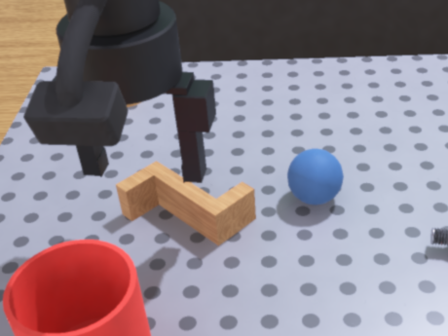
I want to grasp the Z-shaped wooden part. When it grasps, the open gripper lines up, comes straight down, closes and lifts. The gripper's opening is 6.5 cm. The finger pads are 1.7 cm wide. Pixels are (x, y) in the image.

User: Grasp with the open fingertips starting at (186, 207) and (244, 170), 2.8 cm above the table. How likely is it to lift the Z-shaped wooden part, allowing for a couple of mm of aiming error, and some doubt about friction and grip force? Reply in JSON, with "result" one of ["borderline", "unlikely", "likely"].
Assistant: {"result": "likely"}
